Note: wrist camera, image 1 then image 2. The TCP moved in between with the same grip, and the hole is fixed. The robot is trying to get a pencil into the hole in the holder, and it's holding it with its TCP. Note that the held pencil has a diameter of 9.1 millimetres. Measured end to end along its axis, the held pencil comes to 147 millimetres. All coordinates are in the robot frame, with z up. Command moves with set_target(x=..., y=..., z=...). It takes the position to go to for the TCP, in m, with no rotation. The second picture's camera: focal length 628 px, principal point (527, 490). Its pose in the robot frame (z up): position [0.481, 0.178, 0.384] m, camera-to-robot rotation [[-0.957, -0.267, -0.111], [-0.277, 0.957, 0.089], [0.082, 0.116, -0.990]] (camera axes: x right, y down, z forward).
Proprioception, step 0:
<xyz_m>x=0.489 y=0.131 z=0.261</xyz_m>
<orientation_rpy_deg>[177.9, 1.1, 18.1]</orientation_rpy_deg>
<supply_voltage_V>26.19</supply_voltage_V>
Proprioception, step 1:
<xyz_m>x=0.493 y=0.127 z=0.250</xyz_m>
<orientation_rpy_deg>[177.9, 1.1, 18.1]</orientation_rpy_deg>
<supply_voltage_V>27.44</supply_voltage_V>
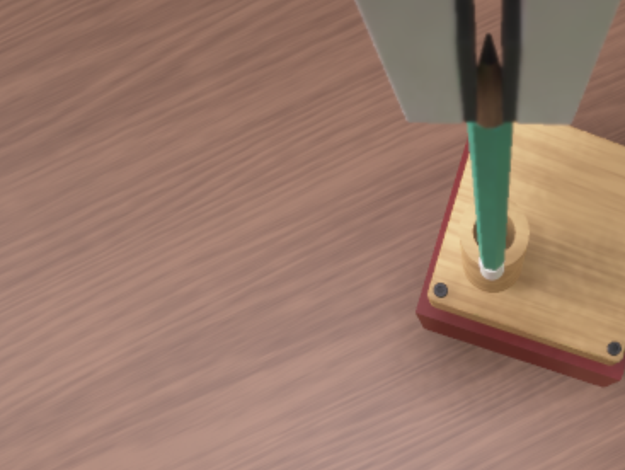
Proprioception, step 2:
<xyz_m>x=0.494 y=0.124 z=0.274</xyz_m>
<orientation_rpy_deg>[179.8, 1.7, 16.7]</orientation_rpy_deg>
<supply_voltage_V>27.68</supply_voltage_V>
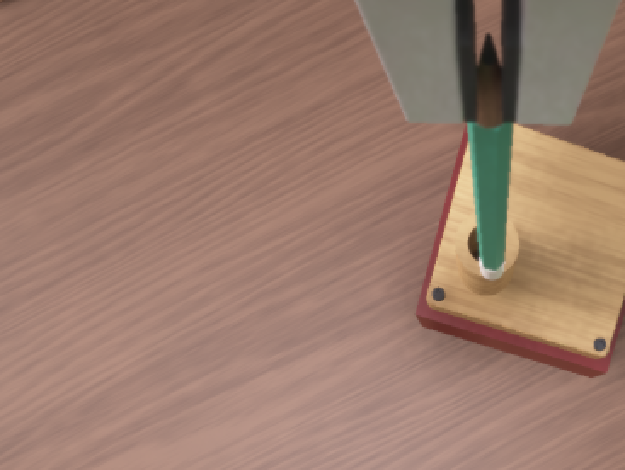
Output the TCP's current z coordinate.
0.274 m
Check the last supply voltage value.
27.68 V
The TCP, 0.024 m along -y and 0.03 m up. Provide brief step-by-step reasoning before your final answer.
Now at x=0.494 y=0.124 z=0.274
Move by x=0.000 y=-0.024 z=0.030
x: 0.494 + 0.000 = 0.494
y: 0.124 - 0.024 = 0.100
z: 0.274 + 0.030 = 0.304
So: set_target(x=0.494, y=0.100, z=0.304)
